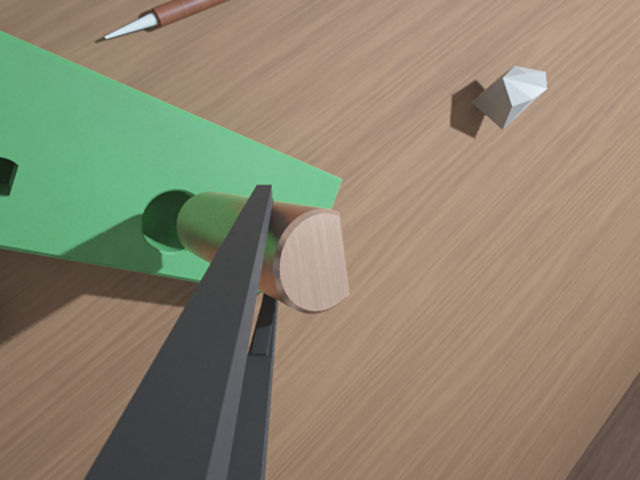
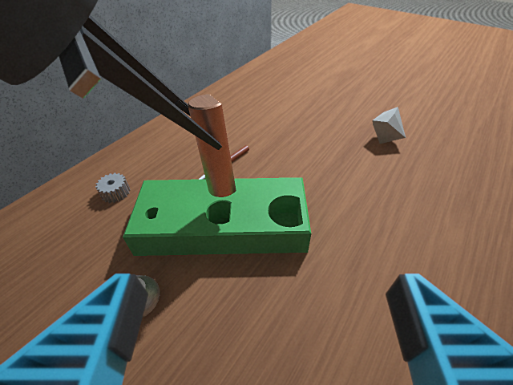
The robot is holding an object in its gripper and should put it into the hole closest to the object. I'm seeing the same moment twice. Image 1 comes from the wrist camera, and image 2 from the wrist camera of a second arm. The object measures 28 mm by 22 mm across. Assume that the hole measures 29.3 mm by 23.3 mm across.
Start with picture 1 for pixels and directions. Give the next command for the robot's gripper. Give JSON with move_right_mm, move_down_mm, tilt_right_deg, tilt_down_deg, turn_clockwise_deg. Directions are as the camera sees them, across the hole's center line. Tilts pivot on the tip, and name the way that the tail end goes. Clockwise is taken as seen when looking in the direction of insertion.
{"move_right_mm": -7.1, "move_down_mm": 4.3, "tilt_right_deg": 0, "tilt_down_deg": 8, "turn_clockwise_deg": 29}
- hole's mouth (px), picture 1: (175, 222)
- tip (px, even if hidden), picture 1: (209, 224)
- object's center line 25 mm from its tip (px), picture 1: (233, 232)
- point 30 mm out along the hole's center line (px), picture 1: (198, 240)
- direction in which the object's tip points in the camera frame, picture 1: [-0.56, -0.14, 0.82]
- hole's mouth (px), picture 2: (220, 211)
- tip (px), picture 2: (223, 188)
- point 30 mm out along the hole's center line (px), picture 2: (217, 190)
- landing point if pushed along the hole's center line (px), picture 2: (226, 206)
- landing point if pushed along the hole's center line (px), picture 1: (189, 211)
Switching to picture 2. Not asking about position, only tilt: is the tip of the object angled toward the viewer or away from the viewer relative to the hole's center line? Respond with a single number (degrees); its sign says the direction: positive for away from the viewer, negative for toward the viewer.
-8
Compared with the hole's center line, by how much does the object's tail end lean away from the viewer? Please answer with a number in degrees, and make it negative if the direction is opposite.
8
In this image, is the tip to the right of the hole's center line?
yes
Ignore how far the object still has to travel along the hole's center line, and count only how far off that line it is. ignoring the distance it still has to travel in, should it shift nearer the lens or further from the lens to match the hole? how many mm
nearer the lens, 5.9 mm
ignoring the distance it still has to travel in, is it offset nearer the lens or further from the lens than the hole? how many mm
further from the lens, 5.9 mm
